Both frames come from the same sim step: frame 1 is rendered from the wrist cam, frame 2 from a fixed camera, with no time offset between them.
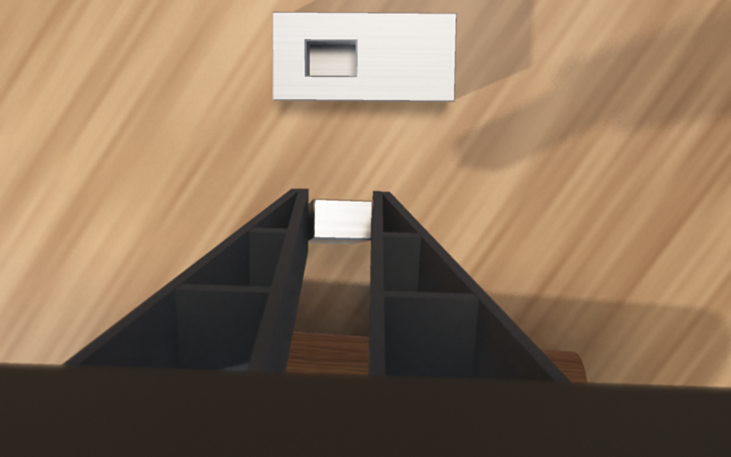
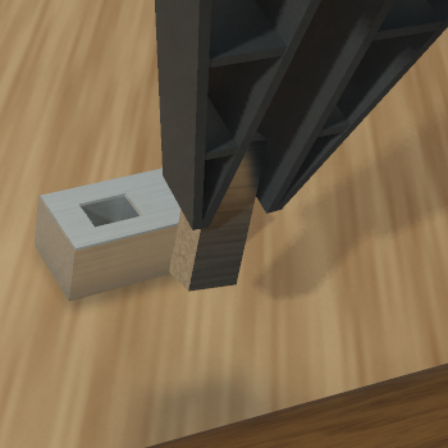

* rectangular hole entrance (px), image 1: (331, 58)
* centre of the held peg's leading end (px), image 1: (328, 227)
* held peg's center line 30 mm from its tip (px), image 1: (342, 219)
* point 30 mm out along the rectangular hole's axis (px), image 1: (323, 48)
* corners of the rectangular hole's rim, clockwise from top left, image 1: (306, 40), (355, 41), (355, 75), (306, 75)
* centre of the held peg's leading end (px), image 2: (202, 279)
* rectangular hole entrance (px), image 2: (110, 209)
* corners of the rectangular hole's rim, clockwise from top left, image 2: (80, 204), (124, 194), (140, 214), (95, 225)
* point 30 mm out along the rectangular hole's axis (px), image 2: (125, 101)
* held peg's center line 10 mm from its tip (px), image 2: (211, 235)
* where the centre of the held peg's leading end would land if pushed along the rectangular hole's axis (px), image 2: (193, 321)
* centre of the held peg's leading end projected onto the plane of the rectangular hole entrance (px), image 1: (330, 220)

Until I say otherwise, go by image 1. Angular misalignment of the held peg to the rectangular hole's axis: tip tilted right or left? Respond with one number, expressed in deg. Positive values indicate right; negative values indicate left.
-8.1

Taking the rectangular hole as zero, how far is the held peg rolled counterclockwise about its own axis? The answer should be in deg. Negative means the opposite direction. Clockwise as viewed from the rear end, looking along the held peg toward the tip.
-1.4

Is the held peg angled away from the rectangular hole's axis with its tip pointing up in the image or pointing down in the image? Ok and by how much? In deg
down, 10.8°

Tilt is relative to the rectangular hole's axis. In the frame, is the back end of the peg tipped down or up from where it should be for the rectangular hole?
up

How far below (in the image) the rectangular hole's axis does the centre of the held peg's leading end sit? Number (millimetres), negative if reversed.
38

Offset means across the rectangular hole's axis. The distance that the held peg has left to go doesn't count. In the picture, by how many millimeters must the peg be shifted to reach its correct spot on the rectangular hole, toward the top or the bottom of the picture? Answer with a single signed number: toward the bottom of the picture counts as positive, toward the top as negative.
-38 mm

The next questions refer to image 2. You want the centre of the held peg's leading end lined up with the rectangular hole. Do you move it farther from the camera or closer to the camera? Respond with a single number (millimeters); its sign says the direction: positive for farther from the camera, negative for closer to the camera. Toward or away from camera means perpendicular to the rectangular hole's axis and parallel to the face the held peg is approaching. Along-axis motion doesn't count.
31
